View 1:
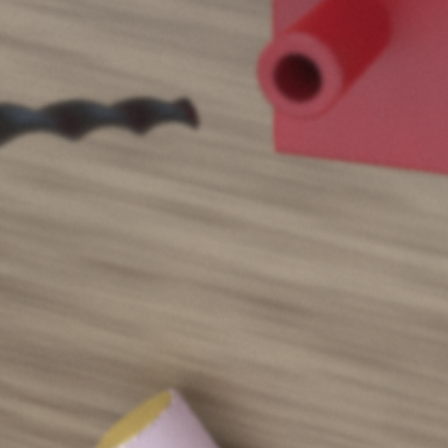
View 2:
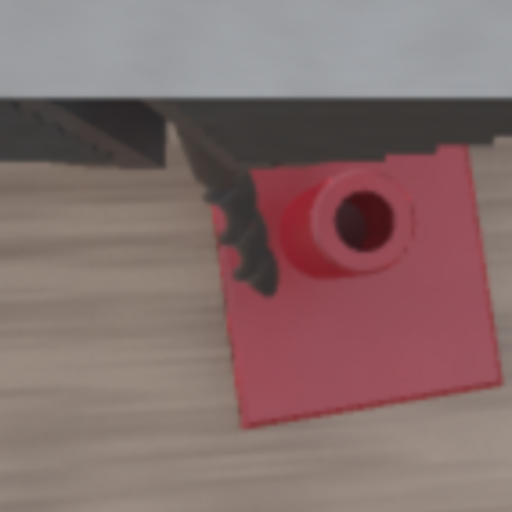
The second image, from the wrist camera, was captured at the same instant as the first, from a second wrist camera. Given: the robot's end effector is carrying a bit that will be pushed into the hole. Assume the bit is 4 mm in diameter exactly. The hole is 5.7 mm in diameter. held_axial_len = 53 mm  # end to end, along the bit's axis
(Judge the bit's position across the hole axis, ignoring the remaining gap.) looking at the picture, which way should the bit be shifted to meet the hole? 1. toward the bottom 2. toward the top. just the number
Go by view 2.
2
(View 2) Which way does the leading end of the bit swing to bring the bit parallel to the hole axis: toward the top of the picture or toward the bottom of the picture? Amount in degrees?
15° up
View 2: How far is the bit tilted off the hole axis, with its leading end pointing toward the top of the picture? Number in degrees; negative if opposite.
-15
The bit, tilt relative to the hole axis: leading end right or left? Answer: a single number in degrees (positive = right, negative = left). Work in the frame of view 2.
13
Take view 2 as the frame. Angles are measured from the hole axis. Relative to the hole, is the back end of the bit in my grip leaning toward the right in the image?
No
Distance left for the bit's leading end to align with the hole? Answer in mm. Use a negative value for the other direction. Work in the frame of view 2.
-10.1
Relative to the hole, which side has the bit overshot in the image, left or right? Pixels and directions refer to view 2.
Left
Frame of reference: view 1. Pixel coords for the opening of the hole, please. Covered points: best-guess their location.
[297, 78]
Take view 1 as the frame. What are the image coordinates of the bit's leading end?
[190, 113]
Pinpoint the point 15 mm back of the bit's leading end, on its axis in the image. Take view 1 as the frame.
[98, 119]
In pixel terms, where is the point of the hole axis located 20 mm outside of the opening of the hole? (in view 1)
[222, 146]
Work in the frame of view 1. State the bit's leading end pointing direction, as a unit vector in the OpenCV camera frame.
[0.41, 0.00, 0.91]
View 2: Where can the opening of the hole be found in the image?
[364, 221]
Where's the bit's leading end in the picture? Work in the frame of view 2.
[258, 280]
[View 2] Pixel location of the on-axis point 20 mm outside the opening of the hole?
[416, 205]
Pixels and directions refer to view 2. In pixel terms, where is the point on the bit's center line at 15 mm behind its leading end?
[240, 226]
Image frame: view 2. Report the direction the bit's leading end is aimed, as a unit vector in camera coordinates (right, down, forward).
[0.00, 0.38, 0.92]
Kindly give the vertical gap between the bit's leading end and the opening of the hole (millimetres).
3.9
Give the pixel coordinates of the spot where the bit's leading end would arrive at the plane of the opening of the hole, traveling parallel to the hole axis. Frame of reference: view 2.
[252, 281]
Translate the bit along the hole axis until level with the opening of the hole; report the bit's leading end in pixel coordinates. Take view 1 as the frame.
[205, 101]
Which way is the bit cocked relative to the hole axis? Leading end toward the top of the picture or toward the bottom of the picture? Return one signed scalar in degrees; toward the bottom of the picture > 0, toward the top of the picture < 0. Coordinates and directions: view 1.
17
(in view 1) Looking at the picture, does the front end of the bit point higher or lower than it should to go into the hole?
lower
